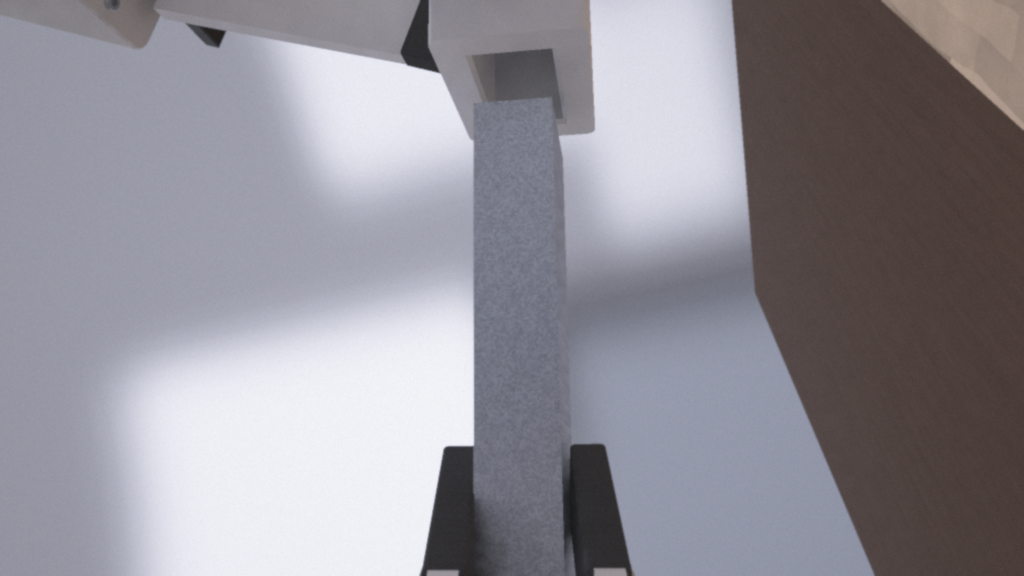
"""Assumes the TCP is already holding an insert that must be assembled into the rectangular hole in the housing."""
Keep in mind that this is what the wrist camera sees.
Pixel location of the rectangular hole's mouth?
[521, 92]

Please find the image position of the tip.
[521, 133]

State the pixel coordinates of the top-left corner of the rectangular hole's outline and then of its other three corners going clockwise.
[470, 57], [552, 50], [563, 122], [495, 127]

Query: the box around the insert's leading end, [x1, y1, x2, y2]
[473, 97, 563, 163]

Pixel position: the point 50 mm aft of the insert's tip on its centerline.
[525, 343]

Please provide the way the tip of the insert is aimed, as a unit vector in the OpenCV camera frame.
[-0.01, -0.97, 0.24]

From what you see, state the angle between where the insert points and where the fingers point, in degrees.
58°

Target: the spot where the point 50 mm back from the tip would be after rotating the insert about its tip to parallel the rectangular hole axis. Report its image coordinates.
[525, 343]

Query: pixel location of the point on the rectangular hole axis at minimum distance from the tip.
[521, 123]

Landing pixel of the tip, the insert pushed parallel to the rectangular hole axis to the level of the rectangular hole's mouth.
[521, 103]

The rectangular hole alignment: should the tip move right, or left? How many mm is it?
0.0 mm

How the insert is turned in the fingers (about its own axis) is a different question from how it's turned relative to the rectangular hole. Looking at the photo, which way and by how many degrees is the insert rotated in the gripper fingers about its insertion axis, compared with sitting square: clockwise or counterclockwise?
counterclockwise, 7°

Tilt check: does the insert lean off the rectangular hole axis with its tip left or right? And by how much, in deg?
0°

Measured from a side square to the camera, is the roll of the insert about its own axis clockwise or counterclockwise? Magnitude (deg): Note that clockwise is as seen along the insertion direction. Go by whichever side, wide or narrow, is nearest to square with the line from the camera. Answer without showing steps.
counterclockwise, 7°

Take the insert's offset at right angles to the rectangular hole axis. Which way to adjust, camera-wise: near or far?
Near.

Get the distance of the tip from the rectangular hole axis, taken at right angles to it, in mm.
5.5 mm
